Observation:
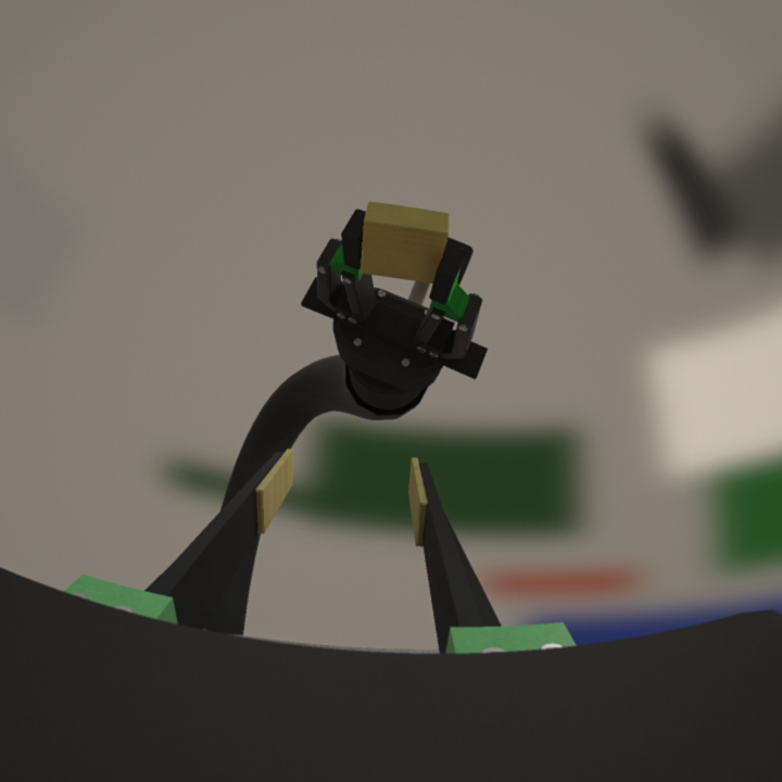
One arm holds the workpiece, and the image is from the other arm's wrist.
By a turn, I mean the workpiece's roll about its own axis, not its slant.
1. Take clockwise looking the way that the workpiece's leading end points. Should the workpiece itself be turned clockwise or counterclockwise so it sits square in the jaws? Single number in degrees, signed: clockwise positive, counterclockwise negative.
-16.5
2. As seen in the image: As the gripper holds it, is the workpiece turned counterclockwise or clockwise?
counterclockwise
